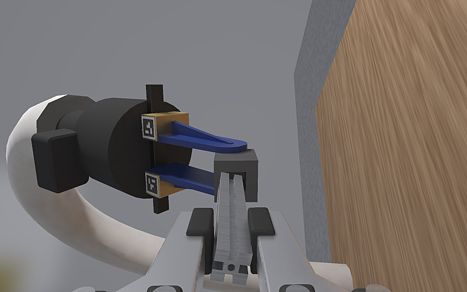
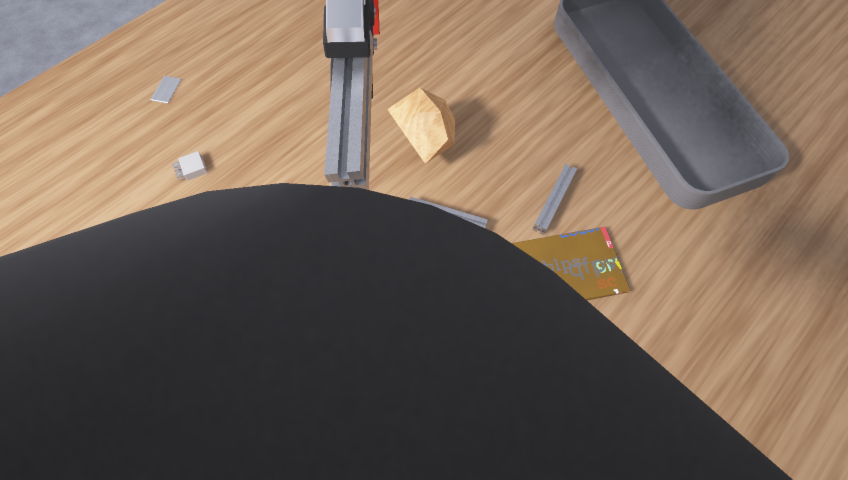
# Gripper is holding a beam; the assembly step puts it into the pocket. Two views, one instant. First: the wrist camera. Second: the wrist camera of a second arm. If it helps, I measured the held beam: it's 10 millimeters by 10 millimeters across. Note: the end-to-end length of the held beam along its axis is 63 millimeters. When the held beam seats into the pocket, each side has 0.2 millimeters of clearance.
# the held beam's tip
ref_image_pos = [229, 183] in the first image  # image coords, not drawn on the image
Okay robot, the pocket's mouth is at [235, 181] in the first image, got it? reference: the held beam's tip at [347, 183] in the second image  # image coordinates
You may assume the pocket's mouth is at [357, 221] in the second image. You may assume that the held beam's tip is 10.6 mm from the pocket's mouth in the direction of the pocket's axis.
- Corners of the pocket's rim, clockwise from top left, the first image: [225, 172], [246, 172], [245, 191], [226, 191]
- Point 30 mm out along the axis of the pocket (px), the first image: [237, 205]
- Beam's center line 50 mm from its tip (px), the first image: [230, 240]
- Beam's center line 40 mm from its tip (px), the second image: [352, 79]
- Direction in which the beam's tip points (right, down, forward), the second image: [0.03, 0.88, -0.48]
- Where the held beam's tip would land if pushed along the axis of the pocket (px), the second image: [346, 215]
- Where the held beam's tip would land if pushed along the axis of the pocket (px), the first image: [229, 176]
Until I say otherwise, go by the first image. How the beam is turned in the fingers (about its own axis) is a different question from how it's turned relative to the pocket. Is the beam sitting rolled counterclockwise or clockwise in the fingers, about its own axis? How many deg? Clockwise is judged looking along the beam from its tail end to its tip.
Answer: Clockwise, 11°
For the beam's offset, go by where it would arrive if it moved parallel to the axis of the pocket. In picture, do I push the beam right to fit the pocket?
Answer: Yes
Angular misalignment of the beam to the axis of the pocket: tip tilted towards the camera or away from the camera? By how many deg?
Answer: Towards, 2°
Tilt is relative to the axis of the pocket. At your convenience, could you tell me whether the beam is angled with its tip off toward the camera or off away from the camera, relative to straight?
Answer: Toward
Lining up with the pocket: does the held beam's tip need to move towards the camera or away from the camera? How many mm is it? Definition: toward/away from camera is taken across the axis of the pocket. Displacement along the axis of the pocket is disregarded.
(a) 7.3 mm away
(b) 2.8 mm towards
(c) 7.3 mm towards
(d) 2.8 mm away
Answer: d
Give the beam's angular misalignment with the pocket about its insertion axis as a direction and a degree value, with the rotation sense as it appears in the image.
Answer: clockwise 11 deg
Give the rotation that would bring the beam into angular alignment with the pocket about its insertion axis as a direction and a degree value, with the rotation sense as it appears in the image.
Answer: anticlockwise 11 deg
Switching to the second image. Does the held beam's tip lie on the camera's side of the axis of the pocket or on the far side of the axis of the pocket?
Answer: Camera's side
